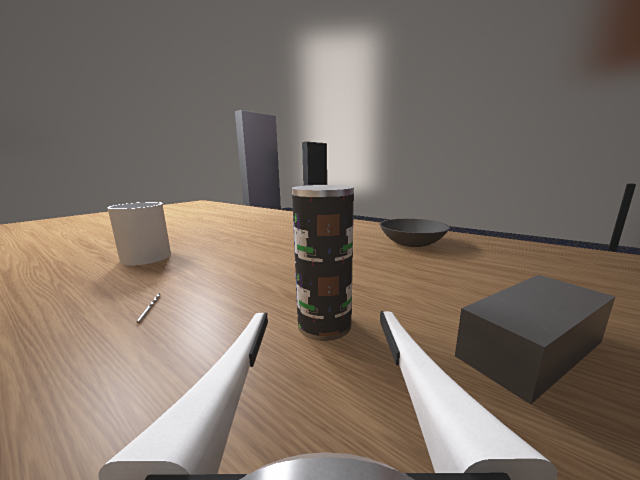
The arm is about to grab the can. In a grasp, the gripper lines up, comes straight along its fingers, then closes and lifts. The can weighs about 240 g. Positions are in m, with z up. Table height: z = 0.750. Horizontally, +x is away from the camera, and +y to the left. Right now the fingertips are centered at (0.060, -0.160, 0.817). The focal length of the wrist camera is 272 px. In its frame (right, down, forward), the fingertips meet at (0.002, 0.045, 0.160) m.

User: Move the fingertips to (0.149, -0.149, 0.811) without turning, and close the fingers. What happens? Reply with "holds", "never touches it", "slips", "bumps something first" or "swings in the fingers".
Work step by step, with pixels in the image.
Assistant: Open fingertips: (273, 270) and (346, 269)
Their height above the table: 0.061 m
Way in: a finger hits the can at (347, 276).
Answer: bumps something first
